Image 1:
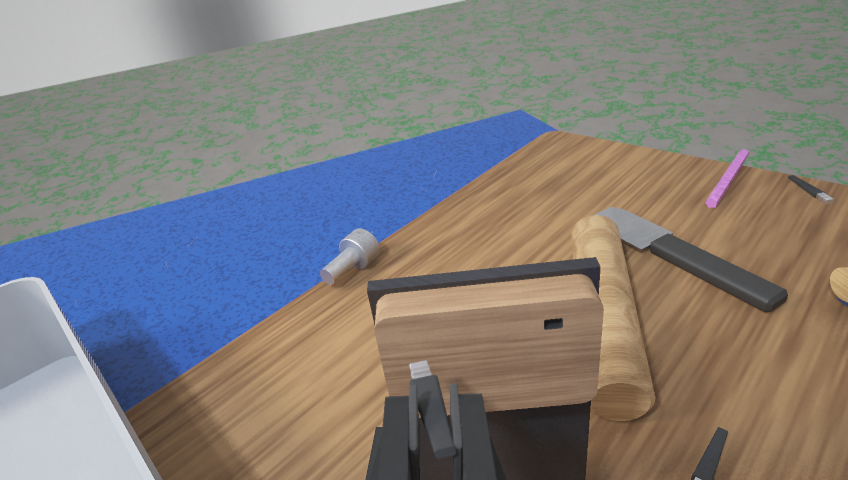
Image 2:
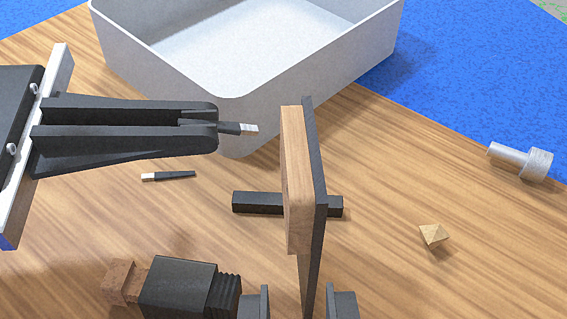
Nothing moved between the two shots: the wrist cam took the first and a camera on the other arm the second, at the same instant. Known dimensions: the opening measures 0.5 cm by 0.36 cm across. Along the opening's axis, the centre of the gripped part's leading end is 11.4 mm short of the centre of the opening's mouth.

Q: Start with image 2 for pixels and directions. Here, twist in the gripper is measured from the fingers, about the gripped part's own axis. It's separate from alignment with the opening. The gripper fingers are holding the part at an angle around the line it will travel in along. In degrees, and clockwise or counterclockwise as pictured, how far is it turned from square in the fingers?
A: 7 degrees, counterclockwise
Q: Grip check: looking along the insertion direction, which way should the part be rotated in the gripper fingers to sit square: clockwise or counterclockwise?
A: Clockwise
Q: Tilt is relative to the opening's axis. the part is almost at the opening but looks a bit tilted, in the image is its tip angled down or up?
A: its tip is angled down.
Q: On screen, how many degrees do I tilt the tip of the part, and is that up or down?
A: 6°, up
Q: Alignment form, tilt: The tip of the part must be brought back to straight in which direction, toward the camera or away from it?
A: The tip must be brought back 22° toward the camera.
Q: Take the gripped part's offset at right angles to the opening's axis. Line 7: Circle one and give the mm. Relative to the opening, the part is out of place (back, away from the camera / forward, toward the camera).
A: Back, away from the camera, 23.6 mm
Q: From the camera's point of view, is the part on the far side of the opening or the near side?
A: The far side
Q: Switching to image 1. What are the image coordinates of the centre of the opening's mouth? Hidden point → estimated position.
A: (553, 324)
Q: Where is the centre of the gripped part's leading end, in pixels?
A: (419, 367)
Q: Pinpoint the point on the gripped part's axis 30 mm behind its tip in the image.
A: (439, 433)
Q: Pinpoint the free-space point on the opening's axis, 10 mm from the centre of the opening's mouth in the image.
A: (562, 351)
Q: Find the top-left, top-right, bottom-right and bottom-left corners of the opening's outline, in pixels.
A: (543, 319), (563, 317), (562, 328), (543, 330)
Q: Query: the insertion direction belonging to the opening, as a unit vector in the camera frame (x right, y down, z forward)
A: [-0.01, -0.55, 0.84]
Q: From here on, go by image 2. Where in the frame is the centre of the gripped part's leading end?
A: (257, 130)
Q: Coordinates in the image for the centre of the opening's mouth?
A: (287, 190)
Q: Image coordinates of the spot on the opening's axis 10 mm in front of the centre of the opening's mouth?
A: (262, 191)
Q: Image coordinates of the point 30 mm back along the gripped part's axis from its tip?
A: (192, 123)
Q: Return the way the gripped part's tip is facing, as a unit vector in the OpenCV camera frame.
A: [0.91, 0.07, 0.42]
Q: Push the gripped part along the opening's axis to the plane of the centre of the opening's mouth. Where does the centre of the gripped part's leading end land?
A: (281, 129)
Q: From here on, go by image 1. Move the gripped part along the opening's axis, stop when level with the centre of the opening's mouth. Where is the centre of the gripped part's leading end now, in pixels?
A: (418, 335)
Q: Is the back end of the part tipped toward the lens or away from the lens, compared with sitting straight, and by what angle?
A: Toward the lens, 20°
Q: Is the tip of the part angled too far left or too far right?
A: Too far left
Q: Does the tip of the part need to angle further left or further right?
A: Further right
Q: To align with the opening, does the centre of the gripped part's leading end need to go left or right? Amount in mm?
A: Right, 35.4 mm
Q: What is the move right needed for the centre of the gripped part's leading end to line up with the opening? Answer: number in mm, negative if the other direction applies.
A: 35.4
